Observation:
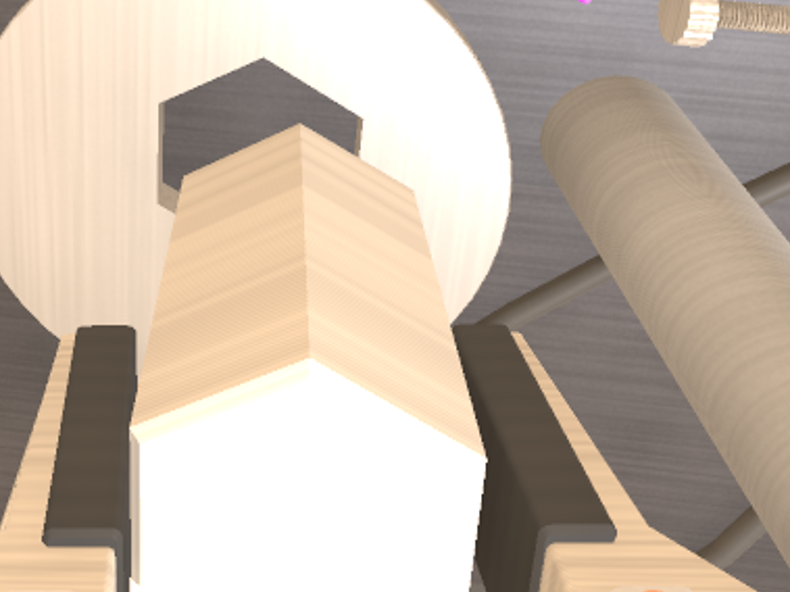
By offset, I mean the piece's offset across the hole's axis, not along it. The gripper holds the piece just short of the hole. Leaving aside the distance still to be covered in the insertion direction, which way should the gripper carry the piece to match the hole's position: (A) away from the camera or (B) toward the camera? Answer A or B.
B
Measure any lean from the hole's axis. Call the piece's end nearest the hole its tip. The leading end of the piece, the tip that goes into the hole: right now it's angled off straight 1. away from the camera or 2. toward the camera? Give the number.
1
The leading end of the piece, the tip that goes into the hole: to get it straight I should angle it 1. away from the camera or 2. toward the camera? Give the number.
2
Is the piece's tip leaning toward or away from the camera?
It's leaning away from the camera.
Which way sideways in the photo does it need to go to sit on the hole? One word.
left
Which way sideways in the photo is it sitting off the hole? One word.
right
